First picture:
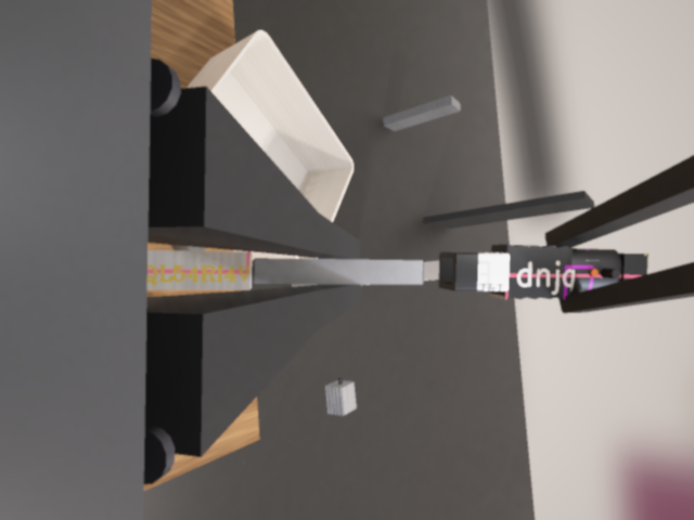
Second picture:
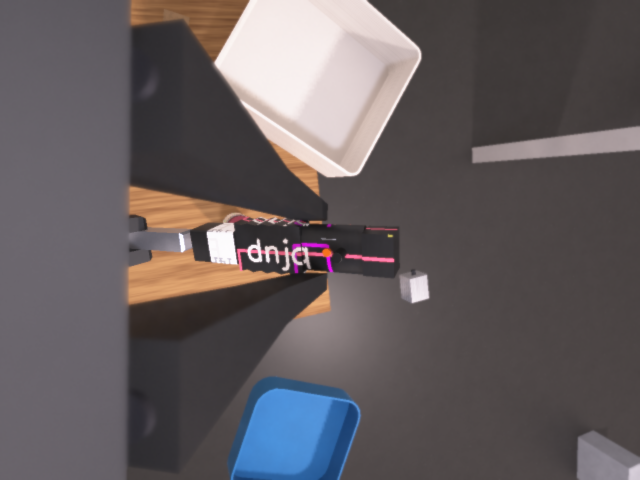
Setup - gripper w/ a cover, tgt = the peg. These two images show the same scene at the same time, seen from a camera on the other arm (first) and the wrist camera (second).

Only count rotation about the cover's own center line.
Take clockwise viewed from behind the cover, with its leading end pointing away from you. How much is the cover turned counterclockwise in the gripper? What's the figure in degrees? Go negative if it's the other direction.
18
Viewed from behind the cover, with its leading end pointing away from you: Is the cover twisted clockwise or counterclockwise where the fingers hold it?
counterclockwise
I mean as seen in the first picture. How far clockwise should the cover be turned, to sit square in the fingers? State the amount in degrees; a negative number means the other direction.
-18
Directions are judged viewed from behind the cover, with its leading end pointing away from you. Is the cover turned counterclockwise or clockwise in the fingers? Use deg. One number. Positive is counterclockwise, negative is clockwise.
18
